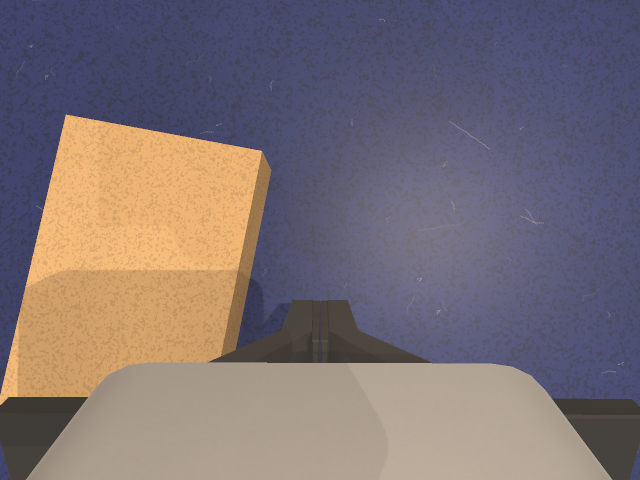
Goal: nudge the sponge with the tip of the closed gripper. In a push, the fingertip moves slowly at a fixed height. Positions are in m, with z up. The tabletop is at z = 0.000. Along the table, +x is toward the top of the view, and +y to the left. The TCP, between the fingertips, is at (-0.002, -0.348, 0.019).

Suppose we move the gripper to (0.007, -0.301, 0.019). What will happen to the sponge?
It slides along with almost no turn.

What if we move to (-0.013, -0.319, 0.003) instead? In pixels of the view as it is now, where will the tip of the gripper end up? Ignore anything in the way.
(242, 341)
